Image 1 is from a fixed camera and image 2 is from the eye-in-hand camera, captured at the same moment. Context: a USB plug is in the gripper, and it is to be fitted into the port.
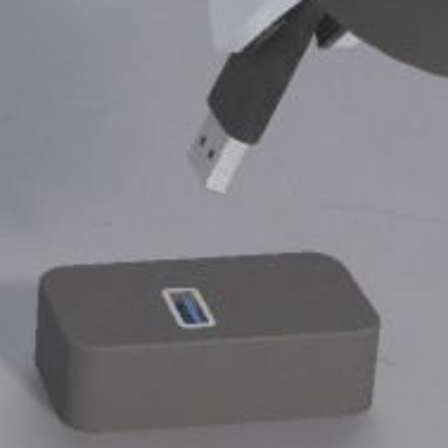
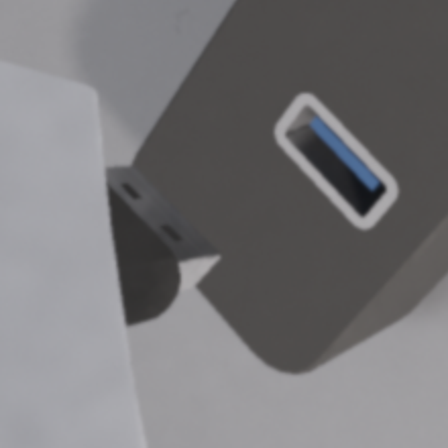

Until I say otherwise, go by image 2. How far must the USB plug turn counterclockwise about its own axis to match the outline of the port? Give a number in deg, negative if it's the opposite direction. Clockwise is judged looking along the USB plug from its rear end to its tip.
-2

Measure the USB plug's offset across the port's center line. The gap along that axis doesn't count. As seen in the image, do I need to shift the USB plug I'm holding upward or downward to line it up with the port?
downward

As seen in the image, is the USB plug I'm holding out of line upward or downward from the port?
upward
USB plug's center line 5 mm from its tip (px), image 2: (138, 229)

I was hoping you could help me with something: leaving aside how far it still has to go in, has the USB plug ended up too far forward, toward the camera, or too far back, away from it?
forward

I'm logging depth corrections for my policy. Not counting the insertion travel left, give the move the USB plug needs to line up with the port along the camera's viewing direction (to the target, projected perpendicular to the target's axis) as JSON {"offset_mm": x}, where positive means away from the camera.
{"offset_mm": 1}
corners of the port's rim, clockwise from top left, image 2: (306, 102), (389, 188), (363, 219), (282, 134)
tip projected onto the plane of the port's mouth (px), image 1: (194, 306)
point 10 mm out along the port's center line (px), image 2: (276, 186)
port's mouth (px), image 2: (334, 160)
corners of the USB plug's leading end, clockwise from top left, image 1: (185, 157), (205, 163), (223, 194), (203, 188)
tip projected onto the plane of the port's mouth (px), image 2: (339, 150)
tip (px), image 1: (204, 175)
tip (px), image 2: (162, 226)
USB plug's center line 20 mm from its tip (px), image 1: (249, 86)
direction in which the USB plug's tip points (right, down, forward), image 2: [0.53, -0.06, 0.85]

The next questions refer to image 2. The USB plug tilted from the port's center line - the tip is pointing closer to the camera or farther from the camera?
farther

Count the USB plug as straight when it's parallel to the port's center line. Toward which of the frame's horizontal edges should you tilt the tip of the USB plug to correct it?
Toward the top edge

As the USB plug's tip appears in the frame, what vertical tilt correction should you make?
Tip tilted up
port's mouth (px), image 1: (188, 307)
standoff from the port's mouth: 28 mm
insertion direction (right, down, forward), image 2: [0.73, -0.28, 0.62]

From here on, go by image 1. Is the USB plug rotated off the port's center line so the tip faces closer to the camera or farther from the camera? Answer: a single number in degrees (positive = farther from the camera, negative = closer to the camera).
-5

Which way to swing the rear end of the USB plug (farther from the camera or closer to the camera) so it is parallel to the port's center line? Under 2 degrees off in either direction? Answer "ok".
closer
